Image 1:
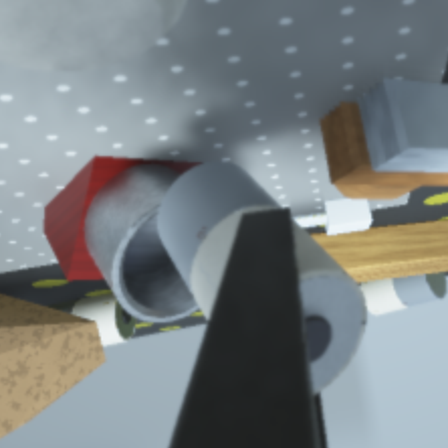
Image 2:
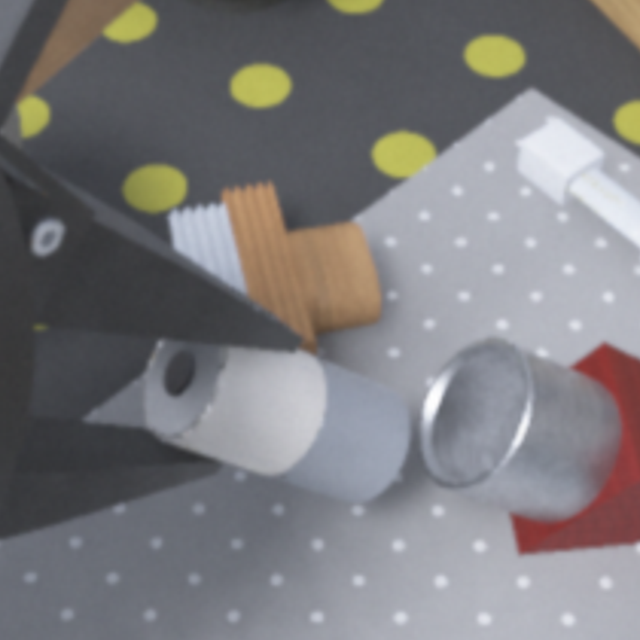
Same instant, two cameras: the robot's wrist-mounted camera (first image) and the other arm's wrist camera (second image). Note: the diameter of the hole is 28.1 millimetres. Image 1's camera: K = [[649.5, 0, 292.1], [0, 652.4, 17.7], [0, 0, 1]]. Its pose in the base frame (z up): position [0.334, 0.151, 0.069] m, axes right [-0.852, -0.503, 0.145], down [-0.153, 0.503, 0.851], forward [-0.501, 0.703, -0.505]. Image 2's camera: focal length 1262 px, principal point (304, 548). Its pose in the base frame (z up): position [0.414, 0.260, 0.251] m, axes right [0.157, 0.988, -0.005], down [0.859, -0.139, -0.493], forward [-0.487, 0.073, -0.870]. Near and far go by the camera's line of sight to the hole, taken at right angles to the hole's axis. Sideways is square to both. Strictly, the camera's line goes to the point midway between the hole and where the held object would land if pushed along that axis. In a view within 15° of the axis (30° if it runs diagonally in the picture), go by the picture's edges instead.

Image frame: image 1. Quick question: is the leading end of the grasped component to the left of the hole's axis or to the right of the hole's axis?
Right
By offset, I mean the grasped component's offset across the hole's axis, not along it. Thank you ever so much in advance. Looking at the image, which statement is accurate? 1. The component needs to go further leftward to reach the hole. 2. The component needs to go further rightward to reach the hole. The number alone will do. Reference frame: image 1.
1
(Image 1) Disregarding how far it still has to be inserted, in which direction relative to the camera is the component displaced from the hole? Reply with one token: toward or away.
toward
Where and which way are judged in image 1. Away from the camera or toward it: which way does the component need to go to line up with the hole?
away
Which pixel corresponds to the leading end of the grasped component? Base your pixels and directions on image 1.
(209, 211)
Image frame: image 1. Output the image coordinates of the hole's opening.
(176, 260)
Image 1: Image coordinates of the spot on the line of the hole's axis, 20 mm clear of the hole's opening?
(208, 298)
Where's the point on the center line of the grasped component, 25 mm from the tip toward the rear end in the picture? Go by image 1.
(250, 264)
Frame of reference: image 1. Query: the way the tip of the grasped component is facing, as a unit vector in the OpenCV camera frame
[-0.46, -0.19, 0.87]
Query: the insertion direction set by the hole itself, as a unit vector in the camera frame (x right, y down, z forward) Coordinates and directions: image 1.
[-0.52, -0.13, 0.84]
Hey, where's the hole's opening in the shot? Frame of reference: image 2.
(470, 413)
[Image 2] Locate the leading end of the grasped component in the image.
(367, 445)
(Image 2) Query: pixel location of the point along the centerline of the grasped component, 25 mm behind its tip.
(280, 412)
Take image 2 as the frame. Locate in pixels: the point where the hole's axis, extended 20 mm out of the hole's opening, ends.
(400, 385)
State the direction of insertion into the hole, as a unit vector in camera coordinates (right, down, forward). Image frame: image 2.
[0.79, 0.23, 0.57]
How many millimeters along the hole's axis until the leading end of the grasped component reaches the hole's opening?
13.6 mm
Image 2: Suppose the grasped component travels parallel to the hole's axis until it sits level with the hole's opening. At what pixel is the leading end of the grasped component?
(413, 461)
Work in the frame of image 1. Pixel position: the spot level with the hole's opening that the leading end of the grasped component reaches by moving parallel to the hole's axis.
(187, 191)
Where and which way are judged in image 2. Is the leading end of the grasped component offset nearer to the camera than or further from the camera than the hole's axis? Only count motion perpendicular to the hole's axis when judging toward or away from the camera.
Further
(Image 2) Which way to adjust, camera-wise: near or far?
Near.
